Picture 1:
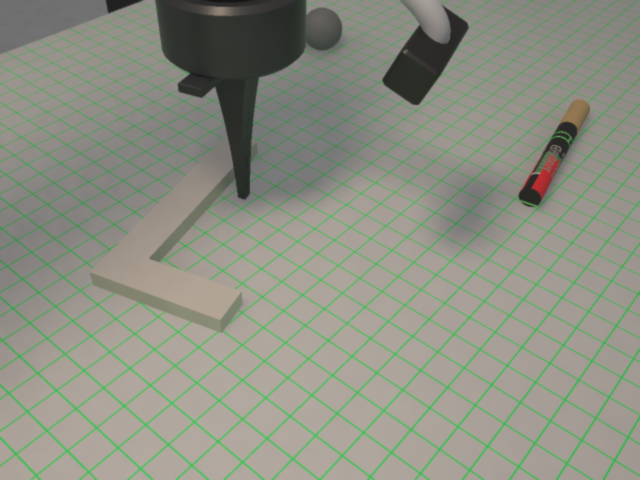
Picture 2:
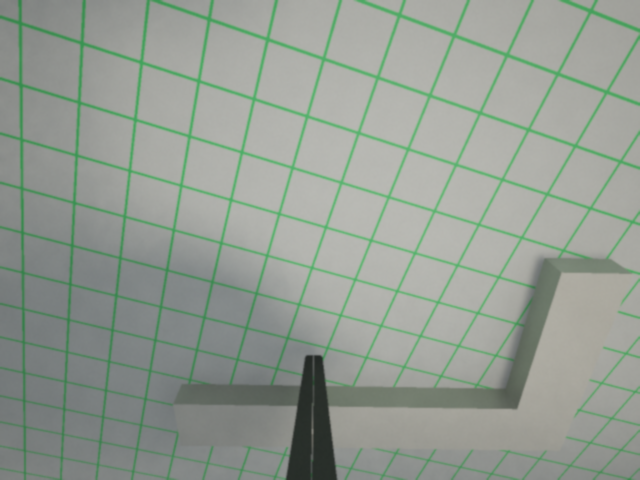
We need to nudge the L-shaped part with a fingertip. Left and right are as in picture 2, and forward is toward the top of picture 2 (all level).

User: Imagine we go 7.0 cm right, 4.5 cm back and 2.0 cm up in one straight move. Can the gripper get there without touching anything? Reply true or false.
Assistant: true
